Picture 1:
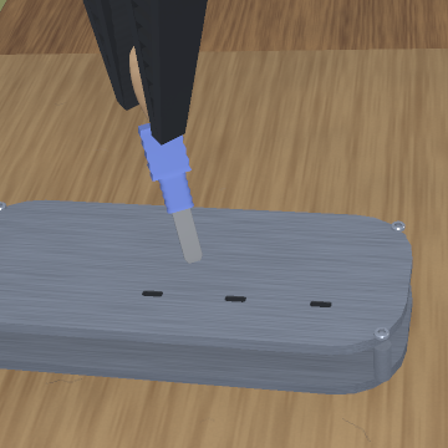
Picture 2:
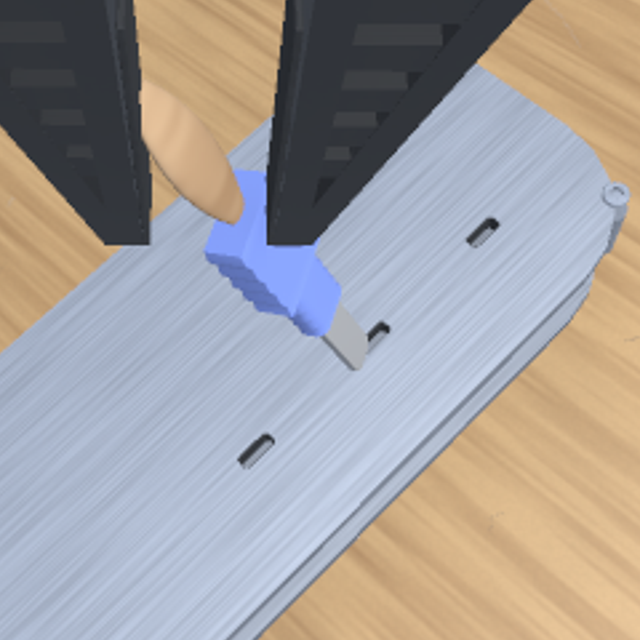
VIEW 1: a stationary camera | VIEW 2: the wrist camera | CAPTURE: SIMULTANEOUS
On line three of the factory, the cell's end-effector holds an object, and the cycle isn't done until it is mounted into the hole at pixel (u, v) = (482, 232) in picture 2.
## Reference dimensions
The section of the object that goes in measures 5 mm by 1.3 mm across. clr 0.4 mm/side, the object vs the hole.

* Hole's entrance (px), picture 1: (320, 304)
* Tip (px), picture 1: (194, 261)
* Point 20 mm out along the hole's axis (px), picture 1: (316, 249)
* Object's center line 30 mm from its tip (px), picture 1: (167, 158)
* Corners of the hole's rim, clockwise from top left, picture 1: (311, 301), (331, 302), (330, 307), (310, 305)
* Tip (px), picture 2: (362, 356)
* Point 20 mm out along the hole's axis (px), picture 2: (492, 167)
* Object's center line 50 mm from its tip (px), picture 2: (192, 159)
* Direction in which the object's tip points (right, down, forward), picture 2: [0.43, 0.45, 0.78]
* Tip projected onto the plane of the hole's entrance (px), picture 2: (367, 401)
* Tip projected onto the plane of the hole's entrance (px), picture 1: (203, 312)
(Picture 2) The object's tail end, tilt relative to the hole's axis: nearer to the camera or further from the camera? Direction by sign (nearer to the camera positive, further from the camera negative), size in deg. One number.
-1
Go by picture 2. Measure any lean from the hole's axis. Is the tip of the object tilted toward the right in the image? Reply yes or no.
yes
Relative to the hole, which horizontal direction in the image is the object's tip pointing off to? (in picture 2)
Right
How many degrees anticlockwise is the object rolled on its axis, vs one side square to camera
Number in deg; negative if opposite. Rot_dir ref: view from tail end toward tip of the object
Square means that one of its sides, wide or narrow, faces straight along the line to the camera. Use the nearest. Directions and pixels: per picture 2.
36
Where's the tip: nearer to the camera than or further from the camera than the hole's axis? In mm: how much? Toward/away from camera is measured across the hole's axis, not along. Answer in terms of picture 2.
Nearer, 29.0 mm
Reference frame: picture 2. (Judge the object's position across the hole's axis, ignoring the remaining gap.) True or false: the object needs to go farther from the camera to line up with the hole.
True
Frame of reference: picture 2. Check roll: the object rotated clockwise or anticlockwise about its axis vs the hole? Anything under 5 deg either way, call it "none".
Anticlockwise
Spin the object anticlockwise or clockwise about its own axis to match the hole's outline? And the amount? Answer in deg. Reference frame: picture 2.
Clockwise, 27 deg
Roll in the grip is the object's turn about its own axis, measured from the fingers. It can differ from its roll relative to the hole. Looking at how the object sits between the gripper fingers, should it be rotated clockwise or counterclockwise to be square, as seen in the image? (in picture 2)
Counterclockwise
